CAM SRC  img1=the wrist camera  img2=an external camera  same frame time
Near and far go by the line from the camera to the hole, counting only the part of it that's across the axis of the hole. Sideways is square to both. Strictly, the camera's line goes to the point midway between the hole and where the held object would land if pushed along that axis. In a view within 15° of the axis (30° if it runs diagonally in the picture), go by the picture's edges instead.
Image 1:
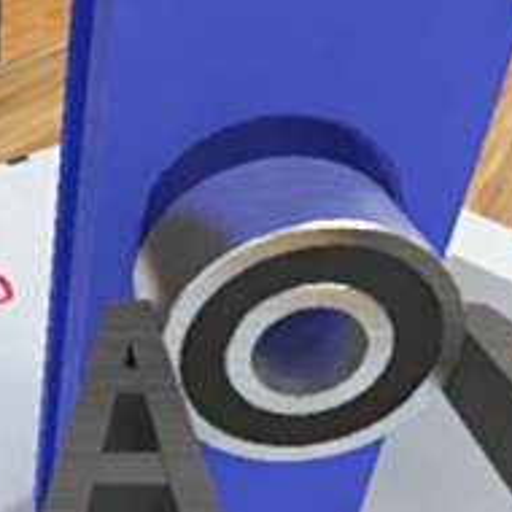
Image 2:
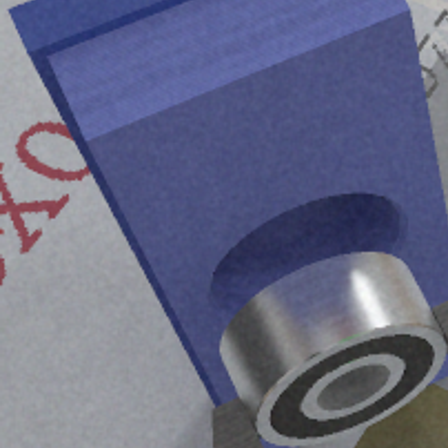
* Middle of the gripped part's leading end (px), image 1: (268, 276)
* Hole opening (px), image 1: (266, 233)
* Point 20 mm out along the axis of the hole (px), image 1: (323, 331)
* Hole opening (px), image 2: (310, 261)
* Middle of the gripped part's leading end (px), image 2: (318, 315)
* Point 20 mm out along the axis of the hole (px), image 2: (361, 362)
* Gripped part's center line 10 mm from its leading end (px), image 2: (343, 366)
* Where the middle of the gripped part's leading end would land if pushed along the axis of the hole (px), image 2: (294, 269)
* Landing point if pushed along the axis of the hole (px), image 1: (245, 234)
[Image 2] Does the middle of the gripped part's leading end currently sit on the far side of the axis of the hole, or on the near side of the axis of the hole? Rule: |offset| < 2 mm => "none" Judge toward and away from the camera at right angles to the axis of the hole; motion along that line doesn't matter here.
none
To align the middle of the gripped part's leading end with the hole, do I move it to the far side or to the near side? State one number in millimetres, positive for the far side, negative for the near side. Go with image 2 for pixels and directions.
0
